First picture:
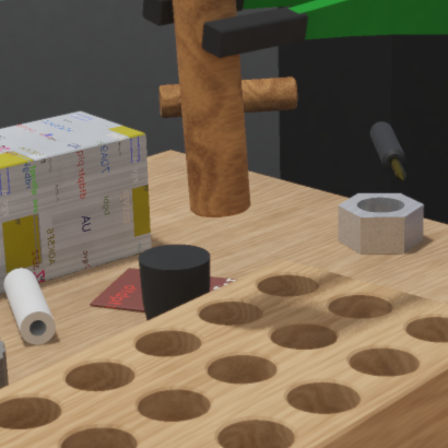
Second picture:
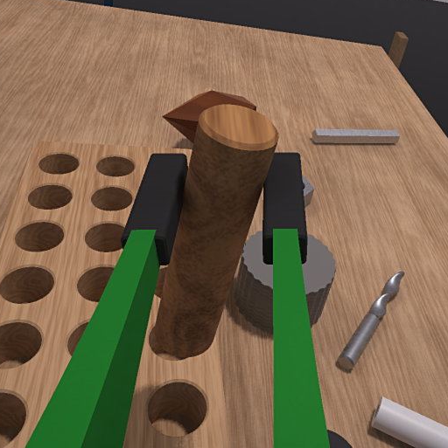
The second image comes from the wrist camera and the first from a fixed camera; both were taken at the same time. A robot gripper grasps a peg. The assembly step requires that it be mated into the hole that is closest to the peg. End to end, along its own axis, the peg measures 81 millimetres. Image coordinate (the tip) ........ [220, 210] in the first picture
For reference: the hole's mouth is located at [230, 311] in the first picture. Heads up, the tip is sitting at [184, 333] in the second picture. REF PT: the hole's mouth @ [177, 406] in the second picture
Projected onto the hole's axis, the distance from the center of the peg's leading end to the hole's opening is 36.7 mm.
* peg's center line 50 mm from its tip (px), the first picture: [208, 56]
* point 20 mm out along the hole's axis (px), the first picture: [229, 255]
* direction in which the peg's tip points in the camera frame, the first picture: [0.09, 0.96, 0.25]
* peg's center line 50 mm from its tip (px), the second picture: [214, 219]
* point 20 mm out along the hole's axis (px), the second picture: [181, 374]
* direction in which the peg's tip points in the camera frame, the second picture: [-0.27, 0.78, 0.57]
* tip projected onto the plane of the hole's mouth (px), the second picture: [176, 397]
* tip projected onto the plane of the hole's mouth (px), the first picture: [223, 315]
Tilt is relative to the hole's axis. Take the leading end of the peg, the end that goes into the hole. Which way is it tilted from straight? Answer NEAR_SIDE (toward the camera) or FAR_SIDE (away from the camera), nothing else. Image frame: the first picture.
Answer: NEAR_SIDE
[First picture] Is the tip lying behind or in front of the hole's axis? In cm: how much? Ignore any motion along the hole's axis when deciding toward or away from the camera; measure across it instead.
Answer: in front, 0.31 cm
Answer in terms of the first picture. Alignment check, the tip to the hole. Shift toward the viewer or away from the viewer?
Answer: away
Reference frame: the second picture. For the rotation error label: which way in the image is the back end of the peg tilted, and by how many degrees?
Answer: Right, 5°
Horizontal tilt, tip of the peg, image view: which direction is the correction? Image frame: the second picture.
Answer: Right
